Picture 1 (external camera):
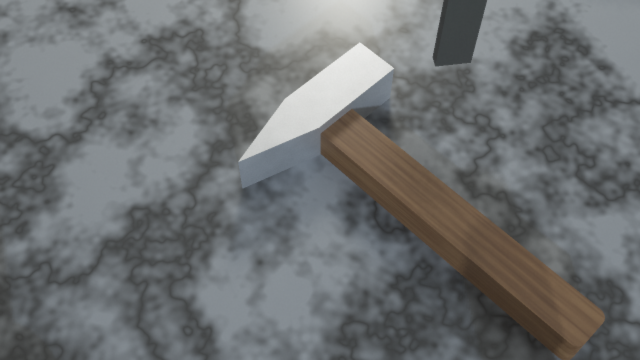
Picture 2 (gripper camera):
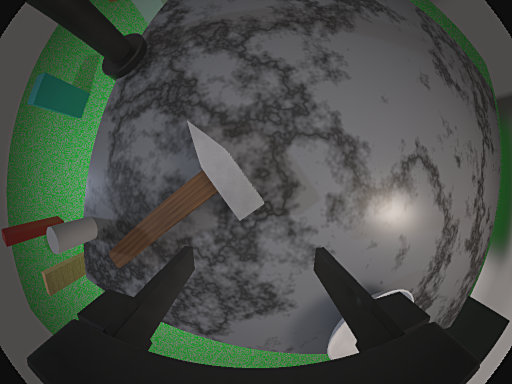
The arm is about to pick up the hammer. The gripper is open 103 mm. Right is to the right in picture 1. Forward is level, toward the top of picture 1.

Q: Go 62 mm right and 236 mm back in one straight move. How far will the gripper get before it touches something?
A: About 206 mm
